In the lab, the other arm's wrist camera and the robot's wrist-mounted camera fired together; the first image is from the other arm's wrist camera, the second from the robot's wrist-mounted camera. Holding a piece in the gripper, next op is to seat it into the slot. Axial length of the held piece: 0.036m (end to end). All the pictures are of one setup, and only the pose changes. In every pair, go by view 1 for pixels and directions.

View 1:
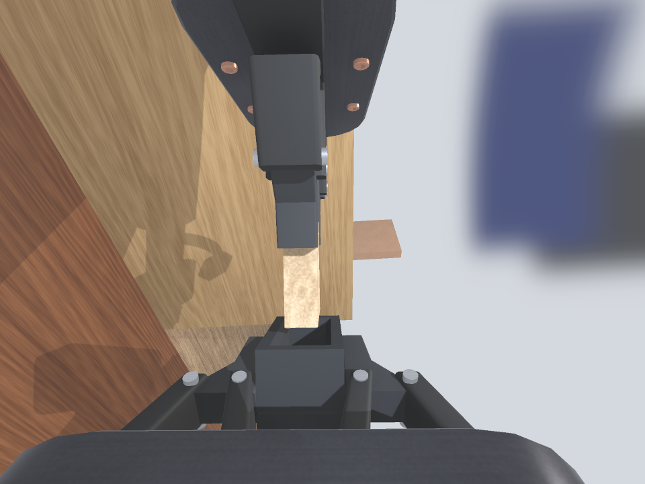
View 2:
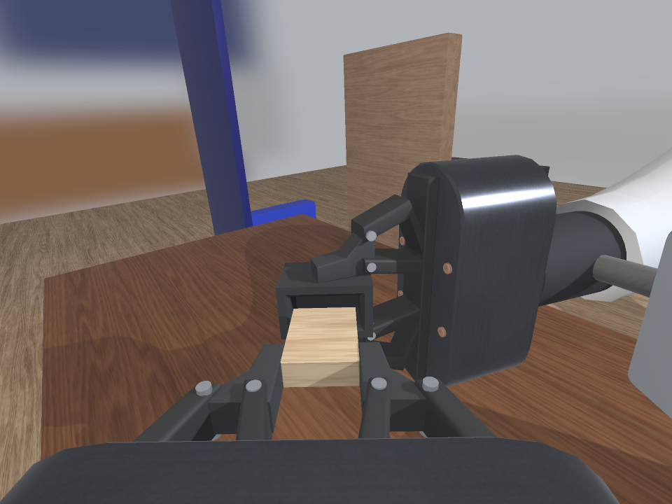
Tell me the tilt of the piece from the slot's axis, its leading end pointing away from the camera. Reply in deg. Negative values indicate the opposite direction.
0
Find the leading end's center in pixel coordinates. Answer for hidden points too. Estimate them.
[304, 318]
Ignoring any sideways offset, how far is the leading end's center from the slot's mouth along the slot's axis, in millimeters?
4 mm

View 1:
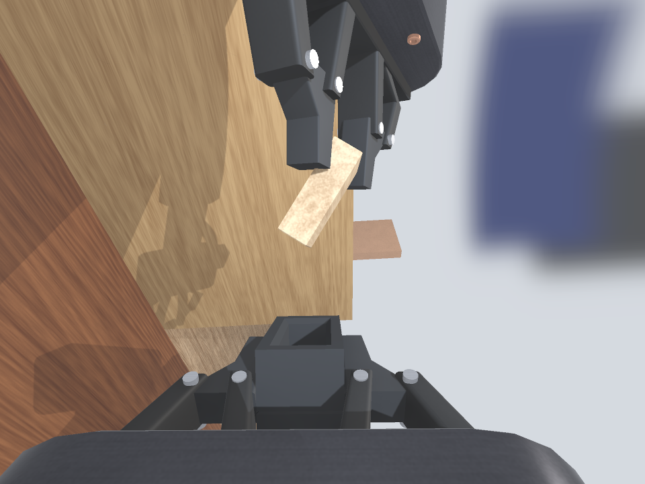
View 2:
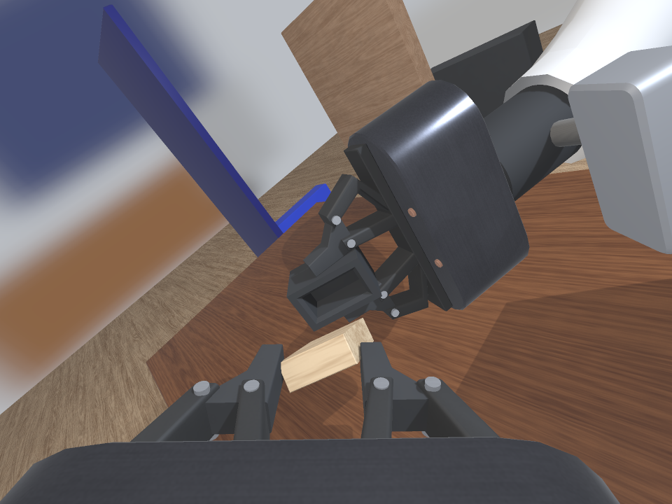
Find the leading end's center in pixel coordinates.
[296, 239]
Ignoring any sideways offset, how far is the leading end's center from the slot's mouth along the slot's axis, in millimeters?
33 mm

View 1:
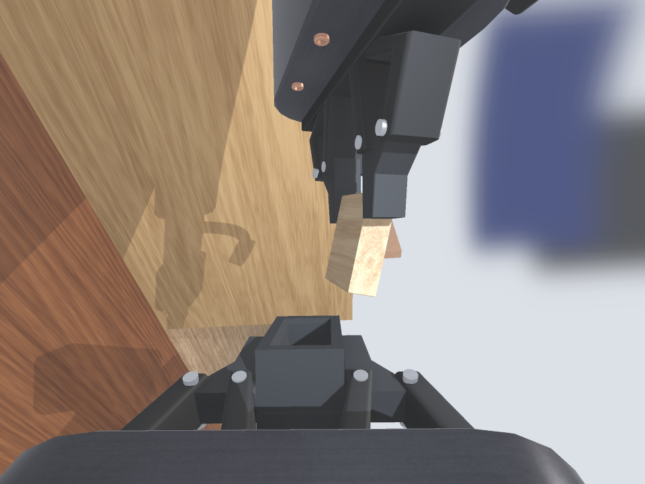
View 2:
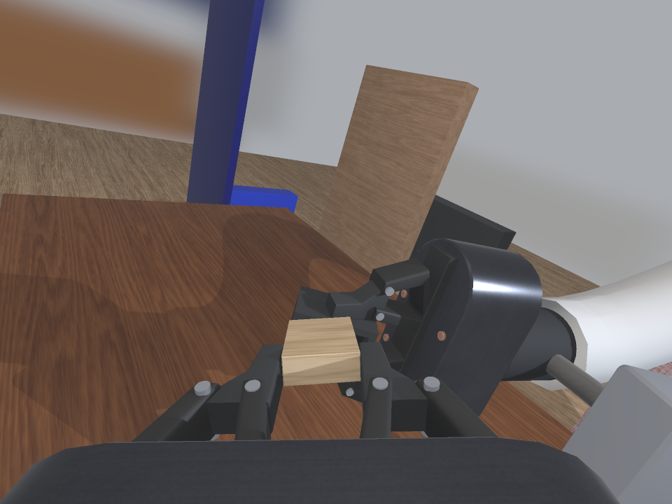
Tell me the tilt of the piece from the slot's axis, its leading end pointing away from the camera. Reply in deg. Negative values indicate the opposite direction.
1
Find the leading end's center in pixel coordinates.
[348, 287]
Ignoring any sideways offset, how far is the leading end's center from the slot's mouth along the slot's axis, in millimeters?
14 mm
